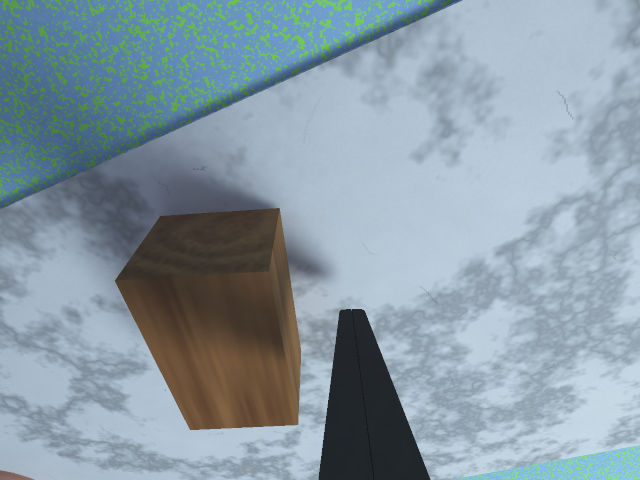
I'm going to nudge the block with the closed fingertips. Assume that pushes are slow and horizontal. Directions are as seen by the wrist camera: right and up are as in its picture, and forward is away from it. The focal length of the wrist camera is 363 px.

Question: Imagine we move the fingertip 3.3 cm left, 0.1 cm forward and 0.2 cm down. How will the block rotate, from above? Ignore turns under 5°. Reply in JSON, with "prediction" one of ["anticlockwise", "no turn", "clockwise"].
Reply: {"prediction": "no turn"}

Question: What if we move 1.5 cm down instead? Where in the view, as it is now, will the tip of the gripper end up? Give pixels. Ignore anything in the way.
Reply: (351, 356)

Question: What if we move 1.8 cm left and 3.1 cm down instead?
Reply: (299, 401)

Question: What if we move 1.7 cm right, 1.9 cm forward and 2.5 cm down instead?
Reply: (388, 364)
